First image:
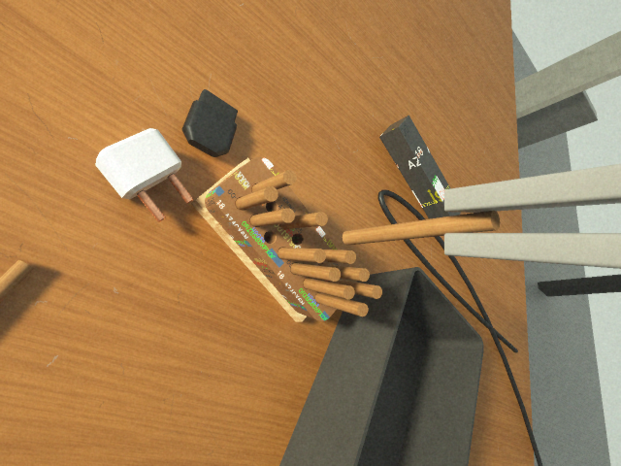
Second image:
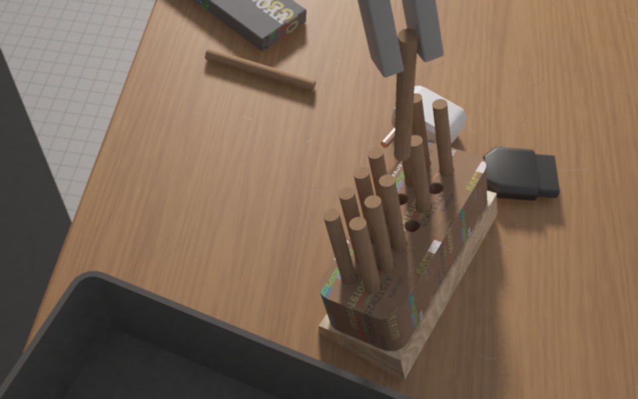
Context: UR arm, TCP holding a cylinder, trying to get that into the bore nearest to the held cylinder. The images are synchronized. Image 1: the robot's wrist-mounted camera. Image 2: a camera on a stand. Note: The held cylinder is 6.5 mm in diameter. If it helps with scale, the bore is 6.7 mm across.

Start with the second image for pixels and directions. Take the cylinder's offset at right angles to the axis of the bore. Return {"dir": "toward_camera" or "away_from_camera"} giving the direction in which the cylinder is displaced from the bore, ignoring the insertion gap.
{"dir": "toward_camera"}

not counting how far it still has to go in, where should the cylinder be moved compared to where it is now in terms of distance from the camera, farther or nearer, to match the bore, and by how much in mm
farther, 2 mm

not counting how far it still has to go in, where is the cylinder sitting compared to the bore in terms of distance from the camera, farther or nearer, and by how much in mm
nearer, 2 mm

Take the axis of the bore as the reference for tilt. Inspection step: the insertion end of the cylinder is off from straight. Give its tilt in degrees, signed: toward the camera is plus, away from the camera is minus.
-10.0°

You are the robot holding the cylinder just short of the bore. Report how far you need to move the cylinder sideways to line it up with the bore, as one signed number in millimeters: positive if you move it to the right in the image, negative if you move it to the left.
-1 mm

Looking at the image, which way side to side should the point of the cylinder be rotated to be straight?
Right
